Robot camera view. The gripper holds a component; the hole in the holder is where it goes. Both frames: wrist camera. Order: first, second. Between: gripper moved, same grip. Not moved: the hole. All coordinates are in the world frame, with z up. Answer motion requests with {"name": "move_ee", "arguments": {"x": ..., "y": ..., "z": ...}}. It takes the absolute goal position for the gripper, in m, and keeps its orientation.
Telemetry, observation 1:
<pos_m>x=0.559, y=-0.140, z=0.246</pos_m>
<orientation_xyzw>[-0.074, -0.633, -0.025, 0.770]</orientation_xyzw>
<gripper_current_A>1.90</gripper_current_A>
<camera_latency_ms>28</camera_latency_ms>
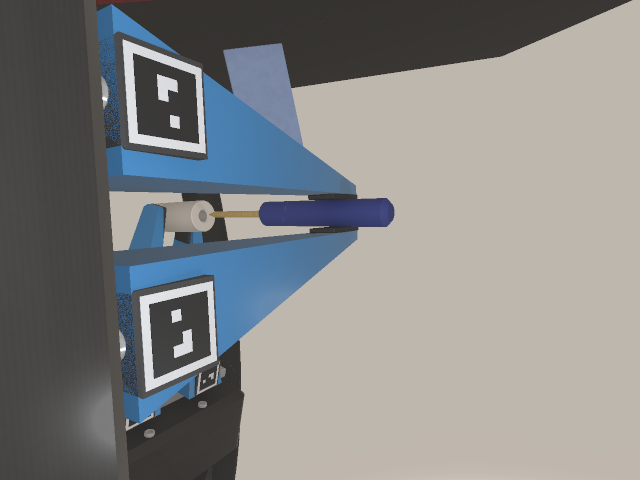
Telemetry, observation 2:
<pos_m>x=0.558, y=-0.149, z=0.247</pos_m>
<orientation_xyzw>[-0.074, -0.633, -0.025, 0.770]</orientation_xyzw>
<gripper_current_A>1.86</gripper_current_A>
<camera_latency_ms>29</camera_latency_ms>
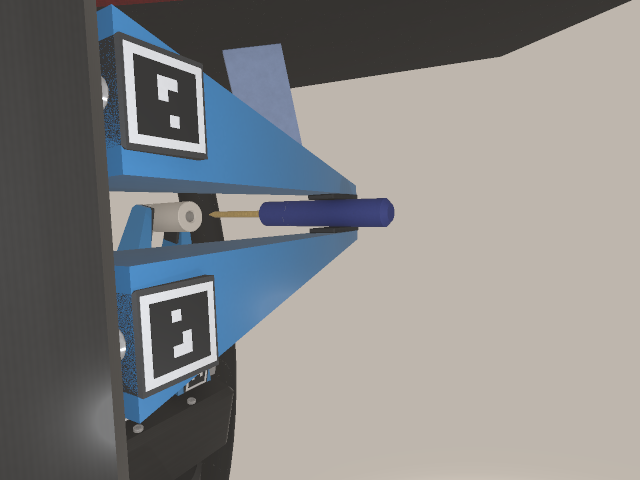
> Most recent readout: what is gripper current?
1.86 A
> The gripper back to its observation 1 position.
{"name": "move_ee", "arguments": {"x": 0.559, "y": -0.140, "z": 0.246}}
